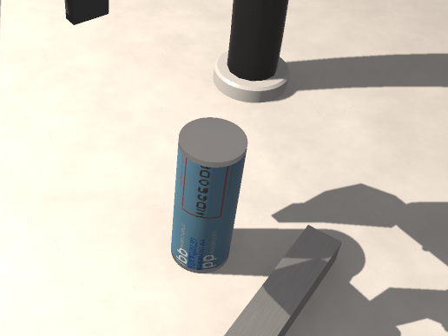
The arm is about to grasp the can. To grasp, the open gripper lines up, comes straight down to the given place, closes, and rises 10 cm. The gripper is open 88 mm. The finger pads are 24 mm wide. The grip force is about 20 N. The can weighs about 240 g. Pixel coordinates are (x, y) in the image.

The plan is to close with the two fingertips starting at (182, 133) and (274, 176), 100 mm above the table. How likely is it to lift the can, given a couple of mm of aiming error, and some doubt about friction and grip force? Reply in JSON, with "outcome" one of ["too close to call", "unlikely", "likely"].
{"outcome": "too close to call"}
